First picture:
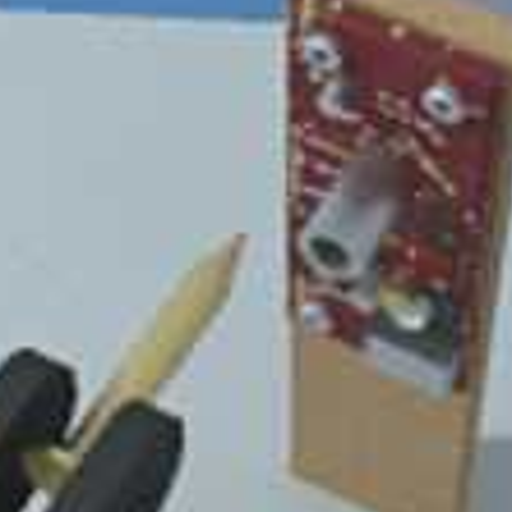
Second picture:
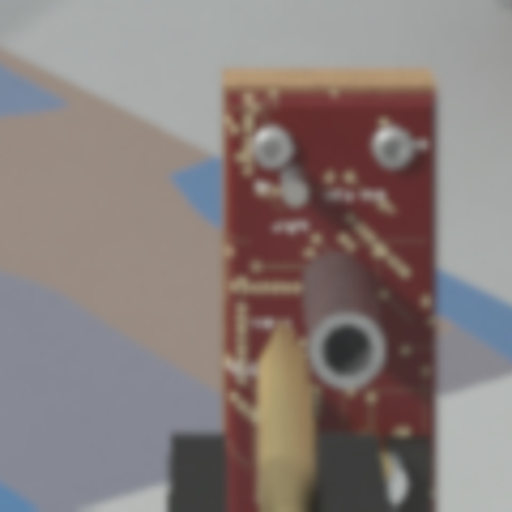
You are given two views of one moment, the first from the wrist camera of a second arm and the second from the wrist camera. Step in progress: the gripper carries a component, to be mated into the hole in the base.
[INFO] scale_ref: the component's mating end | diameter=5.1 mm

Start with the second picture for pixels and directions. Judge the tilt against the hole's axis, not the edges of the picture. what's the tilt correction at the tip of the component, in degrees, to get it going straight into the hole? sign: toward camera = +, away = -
-2°
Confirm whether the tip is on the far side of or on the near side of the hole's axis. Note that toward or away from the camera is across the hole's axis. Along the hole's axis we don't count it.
Near side
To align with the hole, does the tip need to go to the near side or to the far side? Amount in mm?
7.3 mm to the far side
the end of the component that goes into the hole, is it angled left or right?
right
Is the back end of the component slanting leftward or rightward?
It slants leftward.
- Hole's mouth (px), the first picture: (330,254)
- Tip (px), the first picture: (243,233)
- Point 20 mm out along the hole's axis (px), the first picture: (242,390)
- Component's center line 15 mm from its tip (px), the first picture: (170,337)
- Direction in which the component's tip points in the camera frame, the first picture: [0.50, -0.77, 0.39]
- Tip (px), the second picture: (282,323)
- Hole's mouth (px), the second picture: (347,350)
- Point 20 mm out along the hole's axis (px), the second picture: (368,473)
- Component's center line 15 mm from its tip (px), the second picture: (285,418)
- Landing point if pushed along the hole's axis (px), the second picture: (279,292)
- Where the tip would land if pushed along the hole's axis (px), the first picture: (270,193)
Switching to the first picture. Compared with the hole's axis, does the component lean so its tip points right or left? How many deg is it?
1° right
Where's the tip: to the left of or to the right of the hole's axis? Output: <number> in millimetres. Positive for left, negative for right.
9.1
